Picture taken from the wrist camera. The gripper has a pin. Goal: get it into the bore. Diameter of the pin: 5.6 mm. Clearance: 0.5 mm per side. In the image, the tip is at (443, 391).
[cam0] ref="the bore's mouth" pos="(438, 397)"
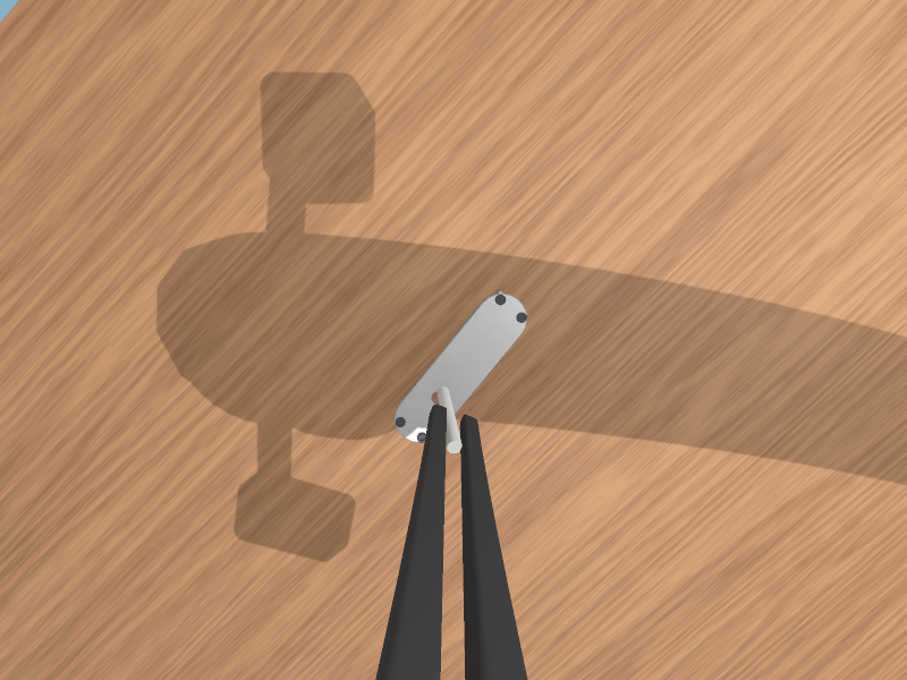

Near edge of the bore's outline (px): (437, 391)
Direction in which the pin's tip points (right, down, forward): [-0.13, -0.37, 0.92]
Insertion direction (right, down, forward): [-0.09, -0.17, 0.98]
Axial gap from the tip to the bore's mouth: 3 mm
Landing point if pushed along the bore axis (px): (442, 389)

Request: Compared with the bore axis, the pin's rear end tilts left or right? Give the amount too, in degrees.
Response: Right, 1 degree

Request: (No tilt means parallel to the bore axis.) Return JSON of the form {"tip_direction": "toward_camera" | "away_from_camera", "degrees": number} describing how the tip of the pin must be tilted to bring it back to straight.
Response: {"tip_direction": "away_from_camera", "degrees": 12}

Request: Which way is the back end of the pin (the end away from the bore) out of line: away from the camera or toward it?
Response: Away from the camera

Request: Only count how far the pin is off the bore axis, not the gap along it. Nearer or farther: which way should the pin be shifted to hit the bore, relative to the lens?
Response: Farther

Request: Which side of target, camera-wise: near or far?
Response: Near.

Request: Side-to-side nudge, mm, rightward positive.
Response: -3 mm
